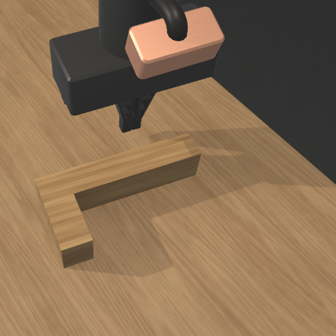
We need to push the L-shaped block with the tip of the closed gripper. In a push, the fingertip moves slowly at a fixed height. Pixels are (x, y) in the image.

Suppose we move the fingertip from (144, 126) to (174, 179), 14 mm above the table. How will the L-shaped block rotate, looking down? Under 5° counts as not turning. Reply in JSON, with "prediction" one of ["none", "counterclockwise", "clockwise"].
{"prediction": "clockwise"}
